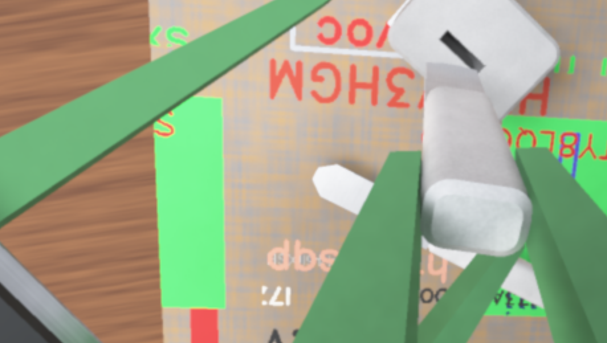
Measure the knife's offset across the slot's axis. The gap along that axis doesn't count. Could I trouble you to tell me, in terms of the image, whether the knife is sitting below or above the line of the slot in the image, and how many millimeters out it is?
Below, 1.3 mm

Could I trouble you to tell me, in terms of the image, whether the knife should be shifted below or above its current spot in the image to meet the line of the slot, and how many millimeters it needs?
Above, 1.3 mm

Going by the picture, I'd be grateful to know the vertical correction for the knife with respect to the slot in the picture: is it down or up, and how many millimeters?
Up, 1.3 mm

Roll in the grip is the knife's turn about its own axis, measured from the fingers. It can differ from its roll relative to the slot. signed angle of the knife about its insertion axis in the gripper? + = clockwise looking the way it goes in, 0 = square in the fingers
+11°

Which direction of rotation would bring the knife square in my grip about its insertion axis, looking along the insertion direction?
Counterclockwise

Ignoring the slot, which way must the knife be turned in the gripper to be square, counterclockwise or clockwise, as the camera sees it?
It must be turned counterclockwise in the gripper.

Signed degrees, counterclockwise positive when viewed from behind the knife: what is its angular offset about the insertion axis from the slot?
+34

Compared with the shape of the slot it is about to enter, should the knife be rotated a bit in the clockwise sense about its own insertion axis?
Yes

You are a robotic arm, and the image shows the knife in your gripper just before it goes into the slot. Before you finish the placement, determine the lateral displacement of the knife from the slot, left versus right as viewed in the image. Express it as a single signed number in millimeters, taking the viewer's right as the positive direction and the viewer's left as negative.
-6.0 mm

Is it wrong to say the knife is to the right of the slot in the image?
Yes
